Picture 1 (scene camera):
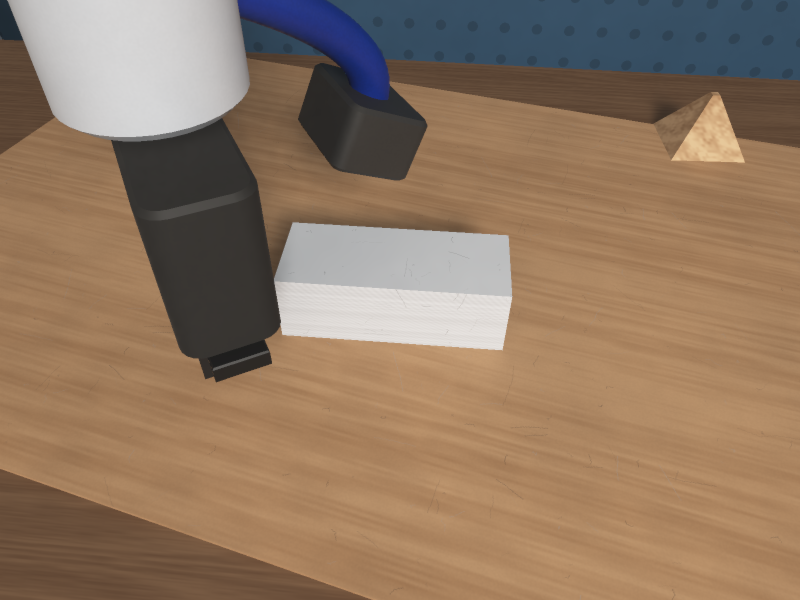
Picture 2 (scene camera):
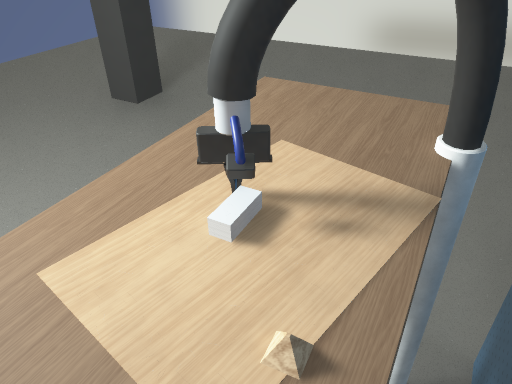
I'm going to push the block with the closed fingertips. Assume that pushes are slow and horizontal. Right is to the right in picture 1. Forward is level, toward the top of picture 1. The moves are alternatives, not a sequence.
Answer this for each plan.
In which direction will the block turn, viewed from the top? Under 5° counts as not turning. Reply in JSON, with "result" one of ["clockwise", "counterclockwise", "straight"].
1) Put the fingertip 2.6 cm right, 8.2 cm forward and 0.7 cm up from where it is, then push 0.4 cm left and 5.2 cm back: {"result": "counterclockwise"}
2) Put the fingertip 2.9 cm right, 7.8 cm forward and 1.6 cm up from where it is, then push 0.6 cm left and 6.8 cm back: {"result": "counterclockwise"}
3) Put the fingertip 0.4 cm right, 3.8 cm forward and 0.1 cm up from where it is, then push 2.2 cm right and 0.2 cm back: {"result": "straight"}
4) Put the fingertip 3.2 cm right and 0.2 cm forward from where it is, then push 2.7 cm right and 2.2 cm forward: {"result": "clockwise"}
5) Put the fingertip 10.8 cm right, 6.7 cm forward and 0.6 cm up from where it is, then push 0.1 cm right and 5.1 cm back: {"result": "clockwise"}
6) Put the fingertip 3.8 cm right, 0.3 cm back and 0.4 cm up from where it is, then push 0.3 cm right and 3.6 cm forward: {"result": "clockwise"}
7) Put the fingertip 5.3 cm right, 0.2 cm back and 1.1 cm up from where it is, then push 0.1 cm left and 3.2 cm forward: {"result": "clockwise"}
